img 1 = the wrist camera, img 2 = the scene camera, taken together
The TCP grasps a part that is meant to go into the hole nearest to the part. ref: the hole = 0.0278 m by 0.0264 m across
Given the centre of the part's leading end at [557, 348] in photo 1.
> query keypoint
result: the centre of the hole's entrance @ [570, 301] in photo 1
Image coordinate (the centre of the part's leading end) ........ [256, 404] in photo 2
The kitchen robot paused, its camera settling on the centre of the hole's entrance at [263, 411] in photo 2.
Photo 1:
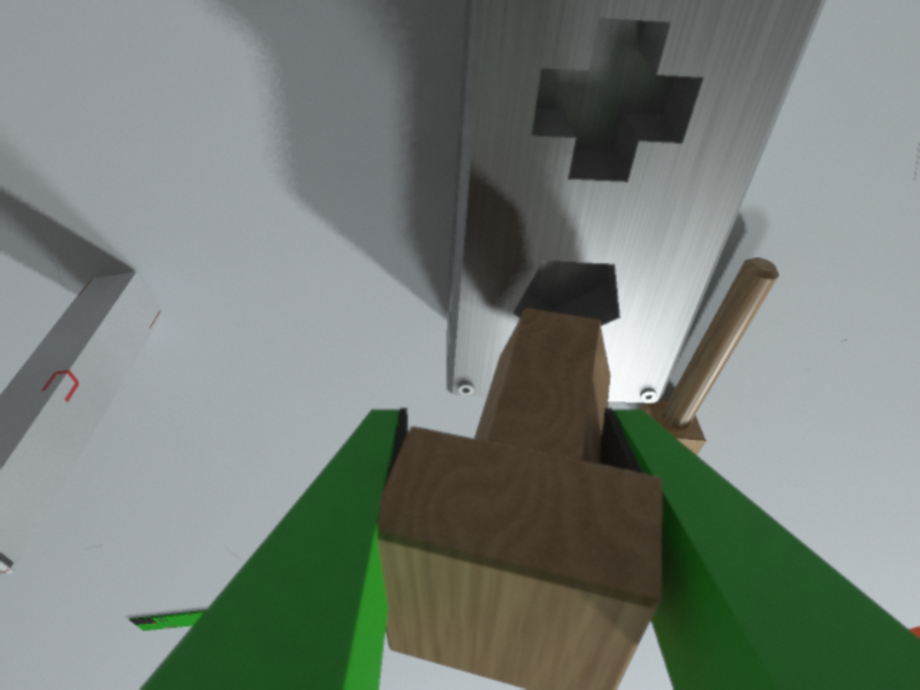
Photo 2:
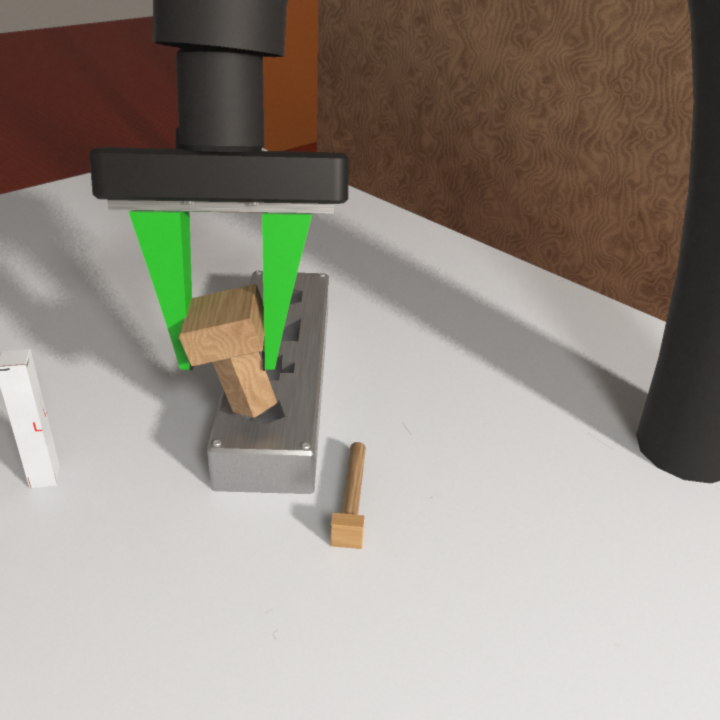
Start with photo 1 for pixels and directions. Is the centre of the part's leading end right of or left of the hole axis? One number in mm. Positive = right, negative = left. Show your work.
Tip at [557, 348], hole at [570, 301]
Gap along the axis ≈ 10.5 mm
Pushed straight in, it lands at [551, 321]
Its miss has a component of 21.8 px left
Scale that way ≈ 4.03 px/mm
Offset = 21.8 / 4.03 = 5.4 mm
Answer: -5.4
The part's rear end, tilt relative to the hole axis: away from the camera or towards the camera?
towards
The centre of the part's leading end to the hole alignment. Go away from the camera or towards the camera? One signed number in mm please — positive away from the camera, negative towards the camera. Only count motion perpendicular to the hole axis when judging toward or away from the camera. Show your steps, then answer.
Photo 1: tip at [557, 348], hole at [570, 301]
Photo 2: tip at [256, 404], hole at [263, 411]
Let g be the gap along the axis, d the offset away from photo 1's camera, and s the offset to the right in photo 1
s ≈ -5.4 mm
In photo 1 it looks 10.3 mm out along the axis: 0.63 g + 0.77 d + 0.02 s = 10.3
In photo 2 it looks 4.5 mm out along the axis: 0.78 g - 0.61 d + 0.12 s = 4.5
Solving: g = 10.5 mm, d = 4.9 mm
Answer: -4.9
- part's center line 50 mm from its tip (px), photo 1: [520, 525]
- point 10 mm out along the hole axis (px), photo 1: [576, 327]
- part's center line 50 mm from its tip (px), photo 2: [229, 337]
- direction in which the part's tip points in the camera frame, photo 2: [0.22, 0.80, 0.55]
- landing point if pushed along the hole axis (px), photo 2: [256, 417]
